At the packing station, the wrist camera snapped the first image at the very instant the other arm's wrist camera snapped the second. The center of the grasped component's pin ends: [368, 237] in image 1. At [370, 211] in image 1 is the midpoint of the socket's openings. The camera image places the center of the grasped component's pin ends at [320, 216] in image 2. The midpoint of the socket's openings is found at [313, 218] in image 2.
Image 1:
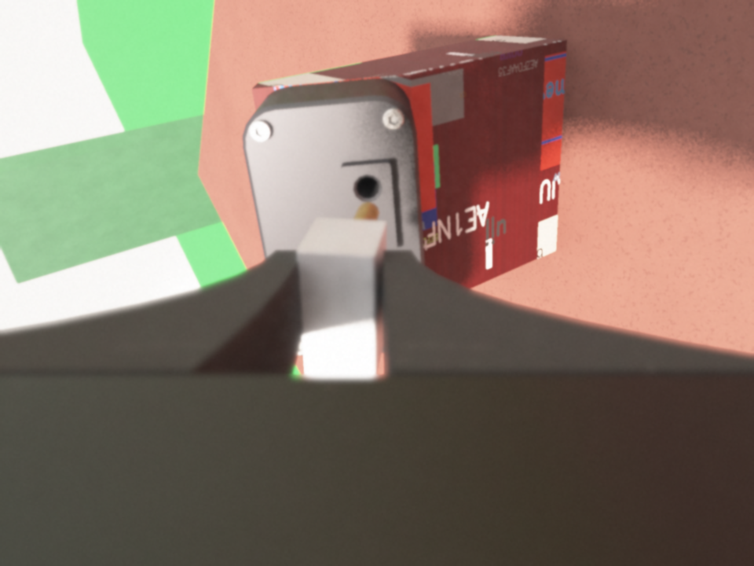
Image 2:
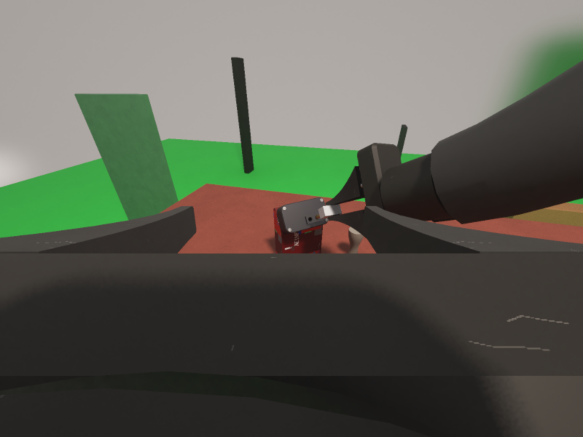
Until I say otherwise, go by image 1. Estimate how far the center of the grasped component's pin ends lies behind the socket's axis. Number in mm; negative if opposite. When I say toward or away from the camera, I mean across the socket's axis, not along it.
-1.7
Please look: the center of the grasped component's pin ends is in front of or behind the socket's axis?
in front
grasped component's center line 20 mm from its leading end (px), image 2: [327, 213]
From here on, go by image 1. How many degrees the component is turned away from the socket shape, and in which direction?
5° clockwise
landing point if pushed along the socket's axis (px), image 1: [369, 205]
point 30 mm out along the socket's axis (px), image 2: [323, 216]
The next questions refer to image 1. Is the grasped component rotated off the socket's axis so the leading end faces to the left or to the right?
right
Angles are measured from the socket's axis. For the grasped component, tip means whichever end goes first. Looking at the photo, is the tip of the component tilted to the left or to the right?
To the right.
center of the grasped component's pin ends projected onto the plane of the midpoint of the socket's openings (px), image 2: [314, 218]
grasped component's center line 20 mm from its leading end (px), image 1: [352, 279]
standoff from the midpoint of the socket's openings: 20.1 mm
